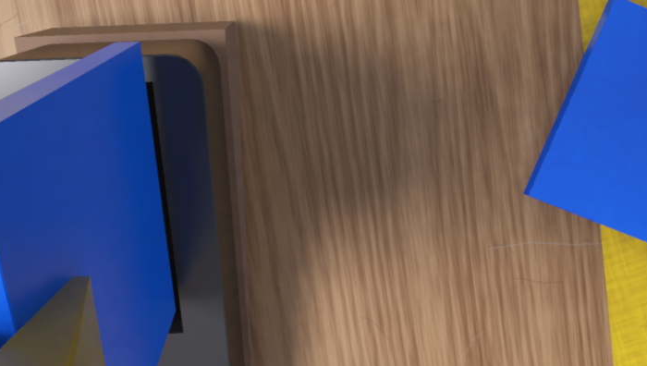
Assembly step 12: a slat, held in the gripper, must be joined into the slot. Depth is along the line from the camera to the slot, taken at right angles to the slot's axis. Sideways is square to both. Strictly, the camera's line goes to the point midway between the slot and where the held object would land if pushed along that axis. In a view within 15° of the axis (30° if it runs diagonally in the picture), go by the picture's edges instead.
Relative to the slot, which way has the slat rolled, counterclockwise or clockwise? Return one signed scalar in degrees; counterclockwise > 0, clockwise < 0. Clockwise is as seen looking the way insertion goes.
0
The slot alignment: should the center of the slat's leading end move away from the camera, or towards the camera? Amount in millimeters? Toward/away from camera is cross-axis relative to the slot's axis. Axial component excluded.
8.7 mm away
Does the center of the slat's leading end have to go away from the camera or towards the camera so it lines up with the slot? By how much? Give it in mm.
8.7 mm away
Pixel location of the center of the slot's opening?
(156, 217)
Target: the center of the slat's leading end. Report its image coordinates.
(148, 188)
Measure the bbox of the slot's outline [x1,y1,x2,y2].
[125, 81, 183, 333]
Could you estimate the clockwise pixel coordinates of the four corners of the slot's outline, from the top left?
(125, 82), (152, 81), (183, 333), (160, 333)
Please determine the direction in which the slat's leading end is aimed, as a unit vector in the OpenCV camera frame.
[0.00, -0.40, 0.92]
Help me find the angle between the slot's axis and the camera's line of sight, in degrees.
25
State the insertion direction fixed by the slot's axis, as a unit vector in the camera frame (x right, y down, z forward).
[0.00, -0.38, 0.93]
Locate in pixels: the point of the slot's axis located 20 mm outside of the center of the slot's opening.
(137, 251)
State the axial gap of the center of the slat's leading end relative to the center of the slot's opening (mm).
6.8
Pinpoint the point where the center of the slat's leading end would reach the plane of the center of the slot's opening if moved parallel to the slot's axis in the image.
(154, 178)
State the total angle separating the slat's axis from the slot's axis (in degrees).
1
